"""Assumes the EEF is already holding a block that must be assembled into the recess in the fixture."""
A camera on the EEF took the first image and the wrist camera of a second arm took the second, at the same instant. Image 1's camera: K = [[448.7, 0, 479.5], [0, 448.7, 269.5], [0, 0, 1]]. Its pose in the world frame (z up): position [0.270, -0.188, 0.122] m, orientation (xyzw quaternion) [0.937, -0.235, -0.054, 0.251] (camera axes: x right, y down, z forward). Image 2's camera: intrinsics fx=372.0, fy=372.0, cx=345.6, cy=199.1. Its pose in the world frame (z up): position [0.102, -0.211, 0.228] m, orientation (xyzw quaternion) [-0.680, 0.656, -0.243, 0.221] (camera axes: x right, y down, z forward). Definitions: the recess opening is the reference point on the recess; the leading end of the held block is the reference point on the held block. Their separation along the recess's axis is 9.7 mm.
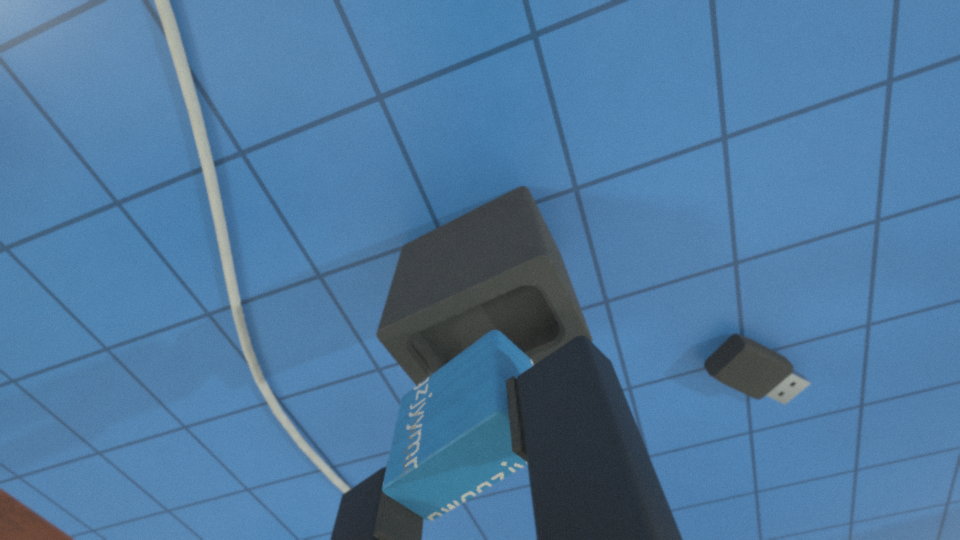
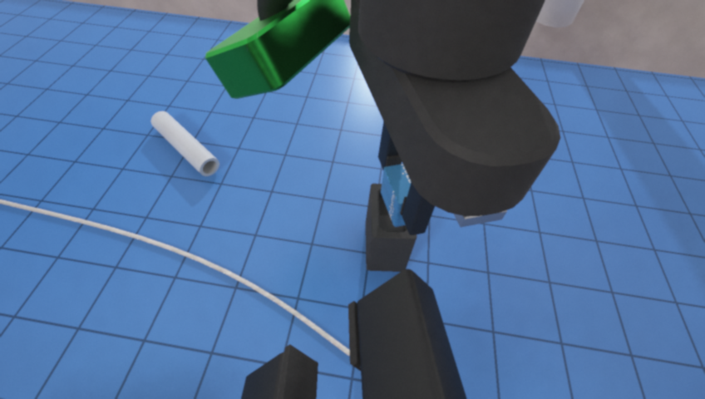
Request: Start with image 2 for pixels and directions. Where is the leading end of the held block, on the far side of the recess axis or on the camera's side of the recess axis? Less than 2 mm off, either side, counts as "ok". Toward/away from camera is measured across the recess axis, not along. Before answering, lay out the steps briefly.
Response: Image 2: leading end at (396,206), recess at (392,209)
Image 1: leading end at (465,381), recess at (485,339)
Let g be the gap along the axis, d the offset away from image 2's camera, and s the offset to the right in image 2
s ≈ 2.1 mm
In image 2 it looks 2.0 mm out along the axis: 0.61 g + 0.79 d - 0.01 s = 2.0
In image 1 it looks -4.5 mm across the axis (right is positive): 0.98 d + 0.2 s = -4.5
Solving: g = 9.8 mm, d = -5.0 mm
Answer: camera's side

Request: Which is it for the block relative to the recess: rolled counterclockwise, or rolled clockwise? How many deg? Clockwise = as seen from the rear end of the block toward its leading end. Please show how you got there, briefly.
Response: Across its leading end, its midline runs from (386,208) to (406,204)
Matched to the recess, that would run from (386,206) to (407,207)
So it's rolled about 15° counterclockwise
Answer: counterclockwise, 15°
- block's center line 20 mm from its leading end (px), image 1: (462,462)
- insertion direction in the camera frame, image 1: [-0.02, -0.50, 0.87]
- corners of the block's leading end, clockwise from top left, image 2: (380,191), (399,187), (414,223), (394,227)
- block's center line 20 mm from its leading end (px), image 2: (401,185)
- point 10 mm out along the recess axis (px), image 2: (395,199)
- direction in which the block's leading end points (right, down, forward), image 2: [-0.01, 0.62, 0.78]
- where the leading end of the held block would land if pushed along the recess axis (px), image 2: (394,216)
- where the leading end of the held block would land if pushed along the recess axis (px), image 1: (465,350)
